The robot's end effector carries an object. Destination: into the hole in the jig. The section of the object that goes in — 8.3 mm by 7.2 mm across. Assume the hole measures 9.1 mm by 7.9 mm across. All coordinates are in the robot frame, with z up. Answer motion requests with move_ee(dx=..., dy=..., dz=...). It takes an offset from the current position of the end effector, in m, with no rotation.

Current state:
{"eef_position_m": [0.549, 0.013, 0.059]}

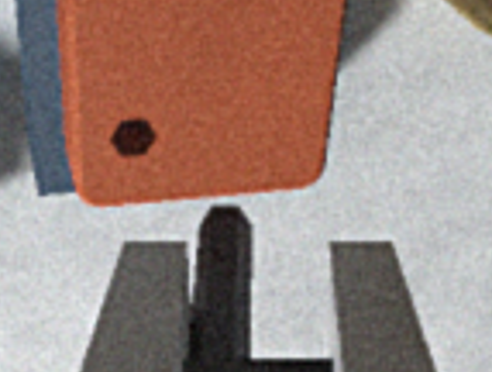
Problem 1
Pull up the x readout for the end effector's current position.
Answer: 0.549

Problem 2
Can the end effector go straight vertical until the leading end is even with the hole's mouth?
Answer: move_ee(dx=0.000, dy=0.000, dz=-0.038)
